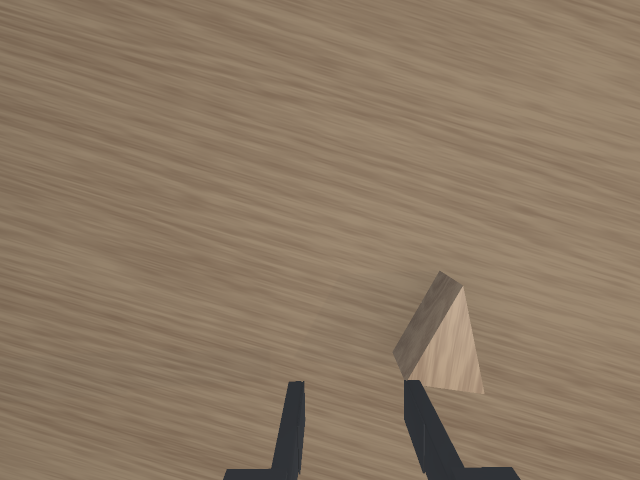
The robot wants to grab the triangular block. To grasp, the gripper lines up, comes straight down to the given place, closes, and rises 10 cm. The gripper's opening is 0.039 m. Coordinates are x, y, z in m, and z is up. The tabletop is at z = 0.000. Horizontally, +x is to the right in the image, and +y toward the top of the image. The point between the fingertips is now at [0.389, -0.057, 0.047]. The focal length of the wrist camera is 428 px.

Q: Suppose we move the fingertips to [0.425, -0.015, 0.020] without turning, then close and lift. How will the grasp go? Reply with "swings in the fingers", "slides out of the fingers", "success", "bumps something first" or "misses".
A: success

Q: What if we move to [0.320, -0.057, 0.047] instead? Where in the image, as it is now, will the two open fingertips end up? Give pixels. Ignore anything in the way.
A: [130, 399] and [228, 398]
